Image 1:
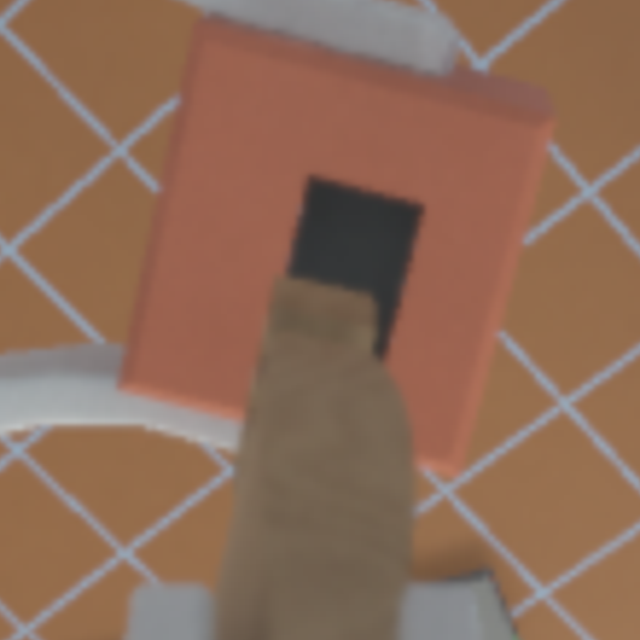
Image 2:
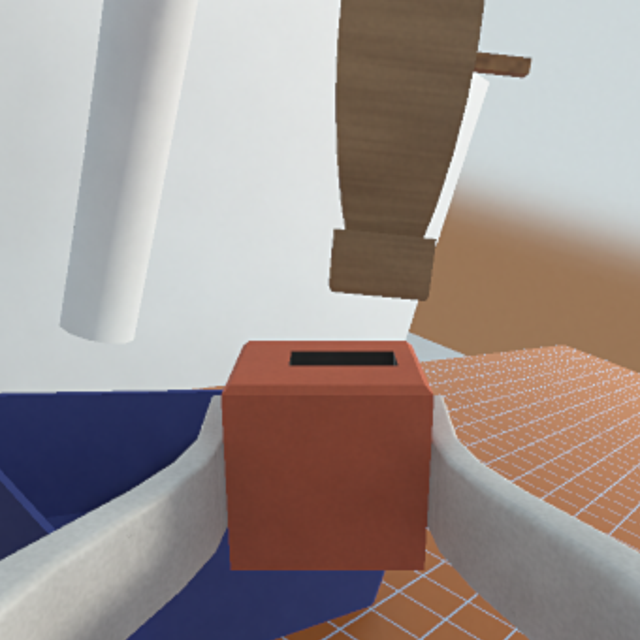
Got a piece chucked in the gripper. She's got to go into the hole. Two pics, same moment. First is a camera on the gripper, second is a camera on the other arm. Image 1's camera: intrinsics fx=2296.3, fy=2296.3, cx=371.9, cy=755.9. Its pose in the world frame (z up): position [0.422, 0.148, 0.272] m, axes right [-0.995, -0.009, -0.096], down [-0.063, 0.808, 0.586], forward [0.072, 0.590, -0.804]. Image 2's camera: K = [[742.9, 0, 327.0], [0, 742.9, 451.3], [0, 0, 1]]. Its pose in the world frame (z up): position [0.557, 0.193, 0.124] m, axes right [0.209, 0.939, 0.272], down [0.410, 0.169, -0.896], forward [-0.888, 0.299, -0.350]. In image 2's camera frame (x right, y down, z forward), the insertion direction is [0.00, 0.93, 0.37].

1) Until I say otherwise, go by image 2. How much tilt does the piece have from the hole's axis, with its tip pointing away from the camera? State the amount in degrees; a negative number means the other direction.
-6

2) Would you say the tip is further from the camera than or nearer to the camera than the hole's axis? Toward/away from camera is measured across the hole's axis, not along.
Nearer

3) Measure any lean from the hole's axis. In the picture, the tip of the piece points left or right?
left

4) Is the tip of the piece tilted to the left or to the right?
The tip is tilted to the left.

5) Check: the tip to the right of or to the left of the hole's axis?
Right

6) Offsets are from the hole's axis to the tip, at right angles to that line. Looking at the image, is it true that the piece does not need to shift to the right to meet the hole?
Yes

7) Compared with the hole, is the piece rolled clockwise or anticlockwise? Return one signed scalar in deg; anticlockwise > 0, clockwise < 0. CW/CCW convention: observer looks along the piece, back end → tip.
1

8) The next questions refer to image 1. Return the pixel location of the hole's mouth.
[341, 293]

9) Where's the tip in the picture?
[302, 375]

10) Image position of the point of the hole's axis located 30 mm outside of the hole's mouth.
[319, 362]

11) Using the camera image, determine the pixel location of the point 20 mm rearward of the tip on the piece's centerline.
[302, 461]

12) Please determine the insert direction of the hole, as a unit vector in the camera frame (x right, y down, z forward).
[0.04, -0.35, 0.94]

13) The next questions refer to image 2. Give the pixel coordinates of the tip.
[376, 294]

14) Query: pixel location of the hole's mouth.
[343, 358]

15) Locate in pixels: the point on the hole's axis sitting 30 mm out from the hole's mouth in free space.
[344, 165]

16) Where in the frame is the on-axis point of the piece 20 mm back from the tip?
[391, 161]

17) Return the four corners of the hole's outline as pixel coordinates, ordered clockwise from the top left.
[291, 350], [393, 350], [398, 366], [288, 366]

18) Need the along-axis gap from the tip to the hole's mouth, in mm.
11

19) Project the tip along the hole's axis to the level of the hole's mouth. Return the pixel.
[374, 360]

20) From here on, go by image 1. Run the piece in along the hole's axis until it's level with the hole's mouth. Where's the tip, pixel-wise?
[311, 350]

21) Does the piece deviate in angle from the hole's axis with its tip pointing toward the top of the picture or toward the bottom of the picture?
Up

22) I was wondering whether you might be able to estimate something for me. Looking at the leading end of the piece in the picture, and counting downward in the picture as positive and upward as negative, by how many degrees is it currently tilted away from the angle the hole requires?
-7°

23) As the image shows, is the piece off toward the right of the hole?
No

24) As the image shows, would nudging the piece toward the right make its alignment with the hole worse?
No
